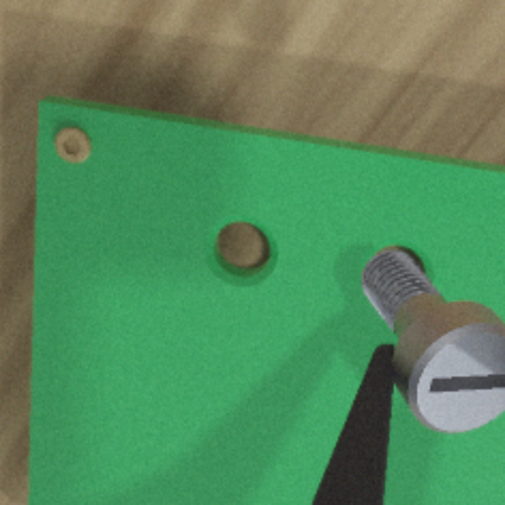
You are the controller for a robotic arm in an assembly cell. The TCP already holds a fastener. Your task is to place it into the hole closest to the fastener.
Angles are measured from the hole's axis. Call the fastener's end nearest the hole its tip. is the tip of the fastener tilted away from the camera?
no

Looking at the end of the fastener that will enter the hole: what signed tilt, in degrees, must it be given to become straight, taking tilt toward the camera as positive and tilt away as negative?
-8°

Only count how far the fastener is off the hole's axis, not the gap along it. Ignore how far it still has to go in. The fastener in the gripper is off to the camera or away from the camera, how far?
To the camera, 7.5 mm.

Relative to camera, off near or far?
Near

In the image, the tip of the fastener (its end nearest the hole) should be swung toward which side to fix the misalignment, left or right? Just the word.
right

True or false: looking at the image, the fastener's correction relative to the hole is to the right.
True

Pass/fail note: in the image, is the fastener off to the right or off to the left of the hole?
Off to the left
